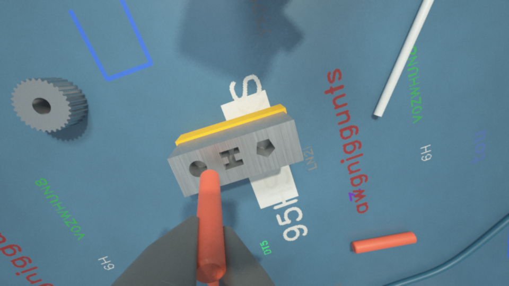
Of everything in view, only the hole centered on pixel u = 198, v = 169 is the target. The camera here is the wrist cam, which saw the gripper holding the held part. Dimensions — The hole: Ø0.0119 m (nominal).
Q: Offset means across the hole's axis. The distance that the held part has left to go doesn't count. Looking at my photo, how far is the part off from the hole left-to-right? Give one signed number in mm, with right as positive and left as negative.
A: +8.4 mm
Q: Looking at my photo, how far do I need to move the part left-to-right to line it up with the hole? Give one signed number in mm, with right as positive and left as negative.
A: -8.4 mm
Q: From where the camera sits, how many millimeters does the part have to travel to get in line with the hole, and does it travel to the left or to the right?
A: 8.4 mm, to the left
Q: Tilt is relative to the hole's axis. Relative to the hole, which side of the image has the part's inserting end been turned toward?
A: Left
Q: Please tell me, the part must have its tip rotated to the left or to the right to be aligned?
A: To the right.
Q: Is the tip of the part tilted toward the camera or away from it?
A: toward
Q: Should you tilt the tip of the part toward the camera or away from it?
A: away
